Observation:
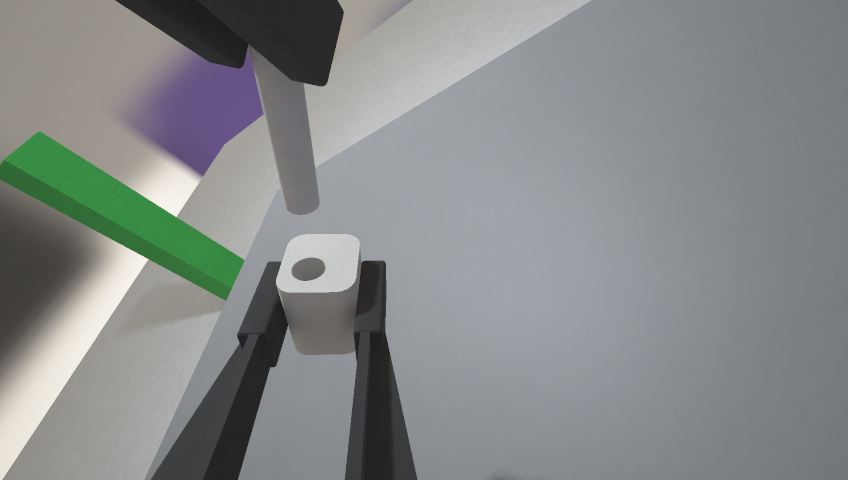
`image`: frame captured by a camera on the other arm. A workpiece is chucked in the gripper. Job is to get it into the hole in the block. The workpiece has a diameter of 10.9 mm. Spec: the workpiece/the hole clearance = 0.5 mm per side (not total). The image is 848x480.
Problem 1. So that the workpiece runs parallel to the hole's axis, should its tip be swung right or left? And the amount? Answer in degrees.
0°
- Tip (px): [302, 203]
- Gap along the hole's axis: 26 mm
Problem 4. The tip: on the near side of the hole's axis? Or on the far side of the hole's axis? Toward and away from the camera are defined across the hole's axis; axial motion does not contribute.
Far side
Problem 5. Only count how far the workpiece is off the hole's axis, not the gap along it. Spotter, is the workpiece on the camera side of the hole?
No
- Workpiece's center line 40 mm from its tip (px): [280, 83]
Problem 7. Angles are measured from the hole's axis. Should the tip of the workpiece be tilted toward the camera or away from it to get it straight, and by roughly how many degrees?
Toward the camera, 8°
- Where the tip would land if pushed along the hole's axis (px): [313, 261]
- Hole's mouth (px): [308, 268]
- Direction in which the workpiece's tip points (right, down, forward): [-0.10, 0.67, 0.74]
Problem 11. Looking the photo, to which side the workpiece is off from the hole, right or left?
Right
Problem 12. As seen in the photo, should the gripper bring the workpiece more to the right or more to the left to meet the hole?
It should bring it more to the left.
